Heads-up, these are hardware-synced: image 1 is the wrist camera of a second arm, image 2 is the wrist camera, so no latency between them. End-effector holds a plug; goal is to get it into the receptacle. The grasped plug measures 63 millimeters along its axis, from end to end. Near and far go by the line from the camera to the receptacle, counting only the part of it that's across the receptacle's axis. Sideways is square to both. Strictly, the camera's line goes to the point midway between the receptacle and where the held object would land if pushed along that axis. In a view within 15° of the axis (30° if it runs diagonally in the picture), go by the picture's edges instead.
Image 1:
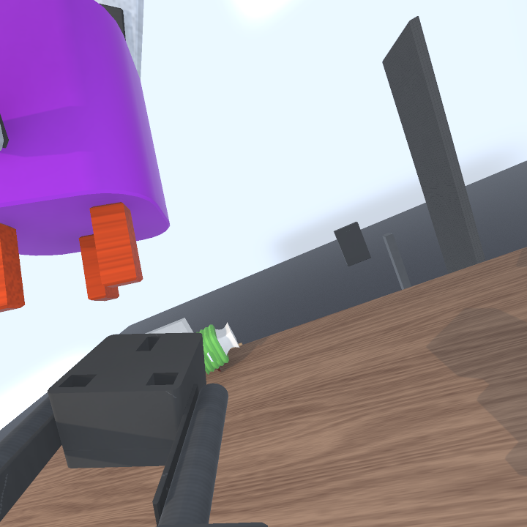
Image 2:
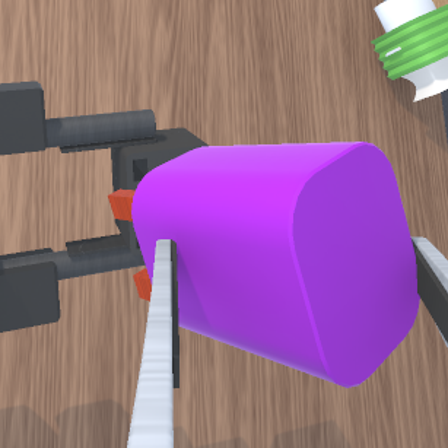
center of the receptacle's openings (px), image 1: (137, 357)
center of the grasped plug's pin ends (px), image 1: (89, 298)
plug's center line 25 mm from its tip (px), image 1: (74, 197)
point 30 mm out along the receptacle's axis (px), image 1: (122, 259)
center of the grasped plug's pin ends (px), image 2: (156, 227)
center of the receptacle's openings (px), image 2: (171, 199)
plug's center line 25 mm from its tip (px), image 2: (219, 237)
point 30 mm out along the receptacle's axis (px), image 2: (205, 239)
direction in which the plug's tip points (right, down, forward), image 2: [-0.61, 0.09, 0.79]
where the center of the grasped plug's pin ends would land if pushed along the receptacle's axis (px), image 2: (135, 197)
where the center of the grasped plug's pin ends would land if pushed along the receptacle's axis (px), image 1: (107, 384)

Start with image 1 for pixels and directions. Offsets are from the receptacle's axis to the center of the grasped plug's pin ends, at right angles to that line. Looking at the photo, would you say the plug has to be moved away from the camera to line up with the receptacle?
Yes

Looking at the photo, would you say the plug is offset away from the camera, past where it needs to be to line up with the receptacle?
No

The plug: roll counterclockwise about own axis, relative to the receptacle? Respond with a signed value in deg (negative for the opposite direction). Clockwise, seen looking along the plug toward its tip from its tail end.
11

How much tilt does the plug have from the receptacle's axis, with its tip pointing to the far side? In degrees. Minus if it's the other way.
-25

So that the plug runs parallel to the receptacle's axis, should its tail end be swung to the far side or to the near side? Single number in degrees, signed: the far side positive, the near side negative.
-25

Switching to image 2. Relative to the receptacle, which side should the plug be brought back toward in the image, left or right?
Right

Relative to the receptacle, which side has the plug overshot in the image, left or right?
Left
